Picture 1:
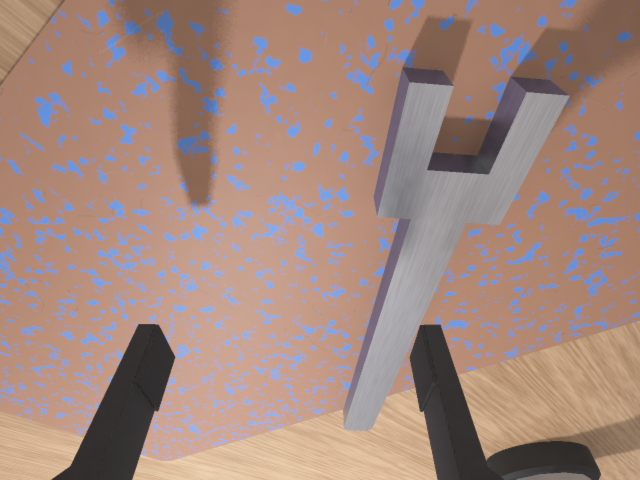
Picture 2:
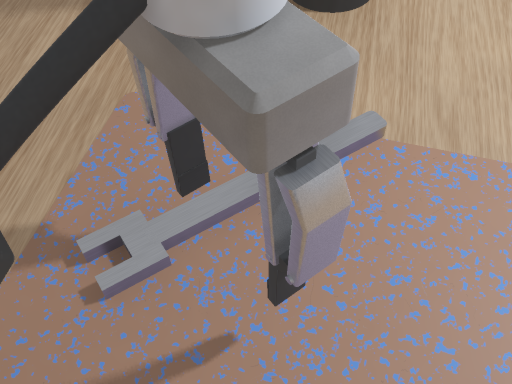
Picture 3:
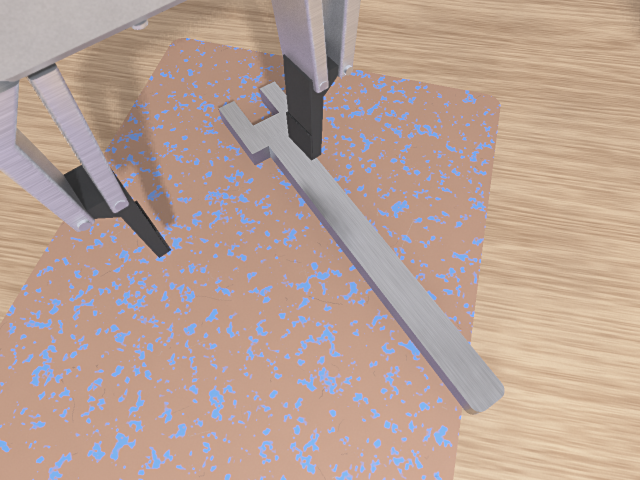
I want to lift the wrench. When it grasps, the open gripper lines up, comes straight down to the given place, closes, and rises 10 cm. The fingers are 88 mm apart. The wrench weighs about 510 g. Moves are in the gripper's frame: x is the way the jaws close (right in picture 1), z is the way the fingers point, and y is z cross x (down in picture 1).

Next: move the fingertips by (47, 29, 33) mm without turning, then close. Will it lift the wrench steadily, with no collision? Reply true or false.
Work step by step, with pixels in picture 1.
Open fingertips: (305, 314) and (490, 314)
Their height above the table: 8 mm
Way in: clear.
The fingers overlap it by 4 mm from their tips.
Width at the pads: 21 mm
Once gripped, the pads press on it head-on.
Weight: about 510 g
Center of mass: (396, 313), 2 mm horizontally from the middle of where it's gripped
The pads can hold that.
Answer: true
